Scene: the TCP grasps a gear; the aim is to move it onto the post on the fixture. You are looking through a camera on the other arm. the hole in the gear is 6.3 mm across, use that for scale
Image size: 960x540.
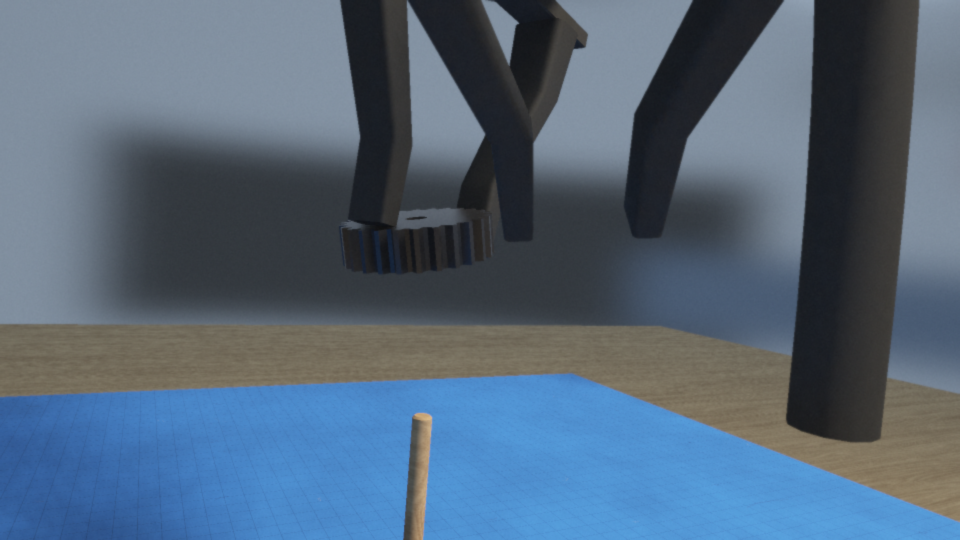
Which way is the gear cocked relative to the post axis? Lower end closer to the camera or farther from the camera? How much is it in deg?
9° farther
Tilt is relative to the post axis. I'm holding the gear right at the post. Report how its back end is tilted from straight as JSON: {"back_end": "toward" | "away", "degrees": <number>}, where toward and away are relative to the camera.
{"back_end": "toward", "degrees": 9}
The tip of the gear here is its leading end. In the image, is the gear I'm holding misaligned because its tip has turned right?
Yes
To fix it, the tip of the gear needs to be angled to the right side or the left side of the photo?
It needs to be angled to the left side.
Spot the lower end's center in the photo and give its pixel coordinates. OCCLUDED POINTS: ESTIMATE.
[419, 257]
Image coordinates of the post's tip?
[422, 415]
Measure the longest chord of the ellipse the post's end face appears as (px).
15
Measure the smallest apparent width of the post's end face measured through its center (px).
4
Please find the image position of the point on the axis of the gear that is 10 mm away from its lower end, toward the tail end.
[416, 223]
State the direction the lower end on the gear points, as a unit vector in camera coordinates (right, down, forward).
[0.07, 0.98, 0.21]
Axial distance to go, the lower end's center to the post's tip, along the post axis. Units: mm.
46.8 mm
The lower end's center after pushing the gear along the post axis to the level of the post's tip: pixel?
[407, 415]
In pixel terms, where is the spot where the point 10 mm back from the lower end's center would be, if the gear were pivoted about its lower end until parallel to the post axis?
[422, 223]
